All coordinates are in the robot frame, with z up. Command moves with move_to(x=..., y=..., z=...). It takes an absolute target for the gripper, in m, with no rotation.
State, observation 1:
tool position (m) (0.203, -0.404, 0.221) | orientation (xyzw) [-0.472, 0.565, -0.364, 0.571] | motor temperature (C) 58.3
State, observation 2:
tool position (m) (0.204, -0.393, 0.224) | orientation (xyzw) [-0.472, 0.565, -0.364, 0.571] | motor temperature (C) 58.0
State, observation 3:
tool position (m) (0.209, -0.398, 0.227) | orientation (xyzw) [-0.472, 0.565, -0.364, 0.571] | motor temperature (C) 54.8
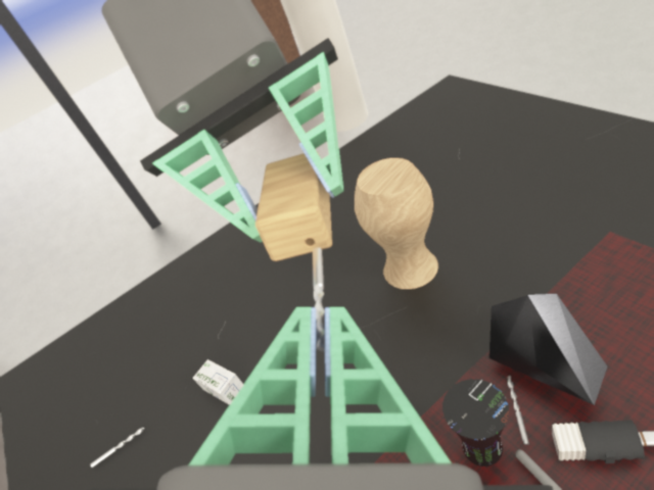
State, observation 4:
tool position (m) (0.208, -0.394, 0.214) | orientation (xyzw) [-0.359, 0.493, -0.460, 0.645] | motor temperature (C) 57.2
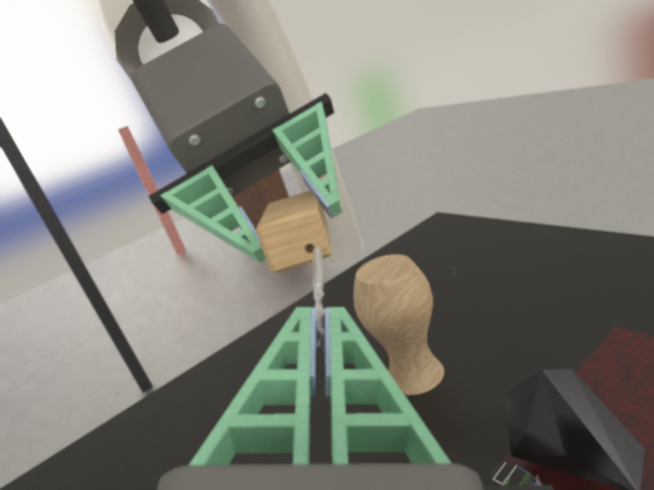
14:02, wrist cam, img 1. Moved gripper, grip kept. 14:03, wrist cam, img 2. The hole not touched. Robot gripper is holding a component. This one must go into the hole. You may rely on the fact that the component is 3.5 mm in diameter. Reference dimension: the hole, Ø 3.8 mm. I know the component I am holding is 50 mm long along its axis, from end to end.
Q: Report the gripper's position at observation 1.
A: (0.203, -0.404, 0.221)
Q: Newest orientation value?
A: [-0.359, 0.493, -0.460, 0.645]
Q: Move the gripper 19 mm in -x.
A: move_to(x=0.189, y=-0.394, z=0.214)
